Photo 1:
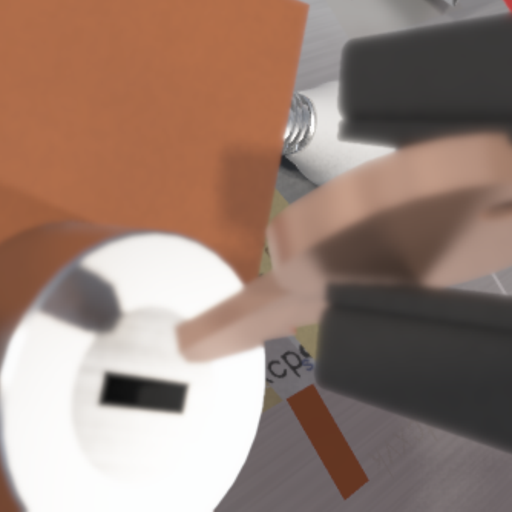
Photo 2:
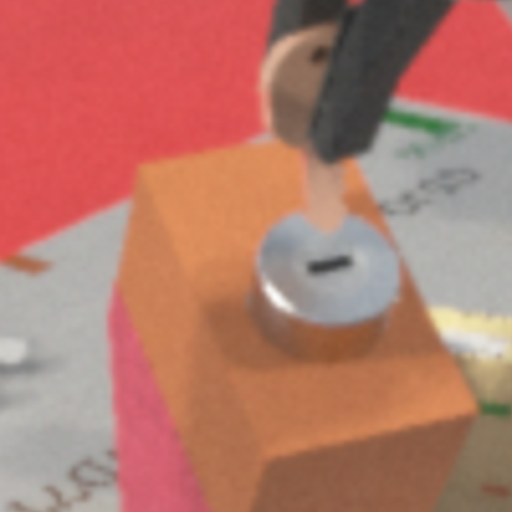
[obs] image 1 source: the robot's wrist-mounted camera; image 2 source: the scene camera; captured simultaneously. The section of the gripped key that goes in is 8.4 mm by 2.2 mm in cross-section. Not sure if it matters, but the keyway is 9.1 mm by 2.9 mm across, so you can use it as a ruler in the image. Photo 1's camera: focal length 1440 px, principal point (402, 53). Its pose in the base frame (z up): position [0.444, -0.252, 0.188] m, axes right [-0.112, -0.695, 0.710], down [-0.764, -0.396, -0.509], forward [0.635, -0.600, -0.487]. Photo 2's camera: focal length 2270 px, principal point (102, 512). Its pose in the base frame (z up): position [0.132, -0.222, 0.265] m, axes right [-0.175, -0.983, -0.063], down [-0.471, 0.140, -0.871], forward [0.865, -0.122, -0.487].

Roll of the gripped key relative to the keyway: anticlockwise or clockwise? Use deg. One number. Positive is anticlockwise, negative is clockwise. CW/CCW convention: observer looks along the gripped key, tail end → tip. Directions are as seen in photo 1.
8
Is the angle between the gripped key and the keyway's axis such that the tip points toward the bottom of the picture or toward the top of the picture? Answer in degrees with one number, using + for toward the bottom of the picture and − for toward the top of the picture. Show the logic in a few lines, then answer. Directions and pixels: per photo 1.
Tip at (198, 350)
30 mm back along its center line: (451, 214)
If it were straight, that would be at (486, 406)
The difference has a component of 179.5 px toward the top of the picture
At about 15.32 px/mm, that's 179.5 / 15.32 = 11.7 mm
Its tail end leans asin(11.7 / 30) = 23° that way, so its tip points toward the bottom of the picture
So: 23
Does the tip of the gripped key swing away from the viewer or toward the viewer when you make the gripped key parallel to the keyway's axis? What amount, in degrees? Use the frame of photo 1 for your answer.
Toward, 8 deg
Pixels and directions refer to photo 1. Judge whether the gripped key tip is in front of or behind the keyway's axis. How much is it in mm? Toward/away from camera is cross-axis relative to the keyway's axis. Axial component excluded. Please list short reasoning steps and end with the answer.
Photo 1: tip at (198, 350), keyway at (145, 393)
Photo 2: tip at (329, 229), keyway at (330, 265)
Let g be the gap along the axis, d the offset away from photo 1's camera, and s the offset downward in photo 1
s ≈ -4.2 mm
In photo 1 it looks 3.2 mm out along the axis: 0.61 g + 0.79 d + 0.02 s = 3.2
In photo 2 it looks -2.1 mm across the axis (right is positive): 0.84 d + 0.54 s = -2.1
Solving: g = 5.1 mm, d = 0.2 mm
So: Behind, 0.2 mm
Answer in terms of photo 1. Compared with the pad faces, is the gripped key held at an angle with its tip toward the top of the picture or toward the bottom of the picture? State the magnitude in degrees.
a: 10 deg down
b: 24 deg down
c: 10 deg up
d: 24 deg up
b
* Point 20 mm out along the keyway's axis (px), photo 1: (312, 433)
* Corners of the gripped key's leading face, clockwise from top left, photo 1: (183, 337), (209, 337), (213, 363), (187, 364)
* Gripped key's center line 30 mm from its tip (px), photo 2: (318, 79)
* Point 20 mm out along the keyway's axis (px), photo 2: (353, 194)
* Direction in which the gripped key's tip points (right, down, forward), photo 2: [0.13, 0.78, 0.61]
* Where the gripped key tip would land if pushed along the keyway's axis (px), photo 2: (323, 247)
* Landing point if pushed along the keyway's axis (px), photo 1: (159, 343)
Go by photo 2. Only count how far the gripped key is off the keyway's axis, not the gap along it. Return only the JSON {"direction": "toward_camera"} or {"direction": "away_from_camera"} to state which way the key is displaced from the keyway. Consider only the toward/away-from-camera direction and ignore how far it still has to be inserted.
{"direction": "away_from_camera"}
